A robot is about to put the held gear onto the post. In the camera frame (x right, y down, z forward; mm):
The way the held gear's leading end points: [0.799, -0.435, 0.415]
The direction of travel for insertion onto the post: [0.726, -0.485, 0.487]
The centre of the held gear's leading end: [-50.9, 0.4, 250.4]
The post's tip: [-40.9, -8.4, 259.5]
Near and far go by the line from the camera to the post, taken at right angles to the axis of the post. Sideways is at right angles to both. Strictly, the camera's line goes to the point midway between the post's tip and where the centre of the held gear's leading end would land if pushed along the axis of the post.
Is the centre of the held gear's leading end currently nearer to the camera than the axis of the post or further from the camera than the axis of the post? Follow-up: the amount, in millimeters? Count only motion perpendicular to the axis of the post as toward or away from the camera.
nearer, 2 mm
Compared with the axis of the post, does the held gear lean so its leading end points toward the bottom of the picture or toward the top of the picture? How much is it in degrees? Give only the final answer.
down, 4.1°
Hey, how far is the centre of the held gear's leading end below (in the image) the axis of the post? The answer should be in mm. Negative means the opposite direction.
2
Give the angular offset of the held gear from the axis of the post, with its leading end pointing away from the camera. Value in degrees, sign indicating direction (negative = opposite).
-5.1
